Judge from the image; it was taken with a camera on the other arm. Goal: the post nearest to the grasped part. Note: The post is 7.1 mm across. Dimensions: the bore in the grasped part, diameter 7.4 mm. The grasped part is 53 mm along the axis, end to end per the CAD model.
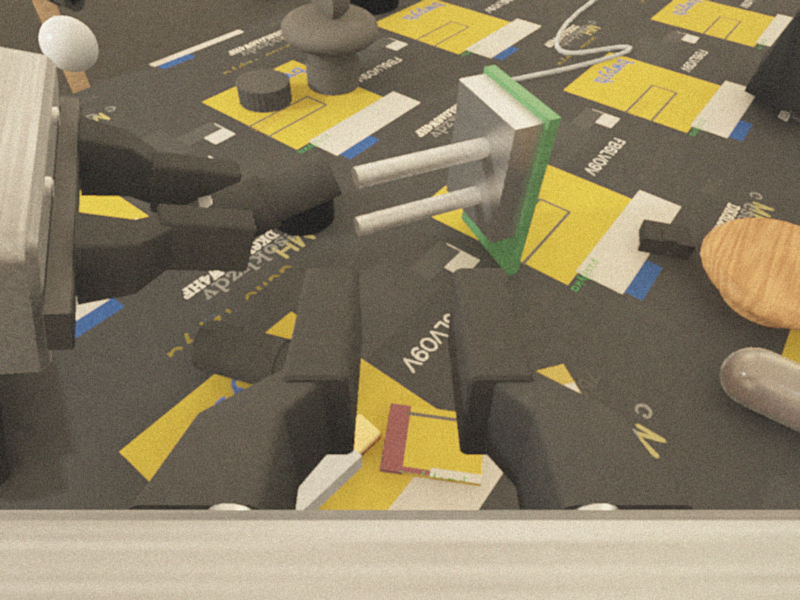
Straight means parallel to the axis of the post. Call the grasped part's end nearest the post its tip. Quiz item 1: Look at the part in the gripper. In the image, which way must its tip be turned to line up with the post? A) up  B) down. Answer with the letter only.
B

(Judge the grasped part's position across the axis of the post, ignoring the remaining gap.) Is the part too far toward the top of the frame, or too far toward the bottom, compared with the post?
Too far toward the top

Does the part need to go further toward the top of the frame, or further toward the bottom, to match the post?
Further toward the bottom

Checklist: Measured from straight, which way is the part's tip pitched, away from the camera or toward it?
The tip is pitched 13° toward the camera.

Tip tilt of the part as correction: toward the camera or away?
As correction, the tip should be tilted 13° away from the camera.

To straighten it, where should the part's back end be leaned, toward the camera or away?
It should be leaned toward the camera.

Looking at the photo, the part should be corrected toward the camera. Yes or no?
Yes

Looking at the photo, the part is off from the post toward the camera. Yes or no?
No

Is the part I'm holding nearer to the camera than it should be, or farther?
It's farther than it should be.
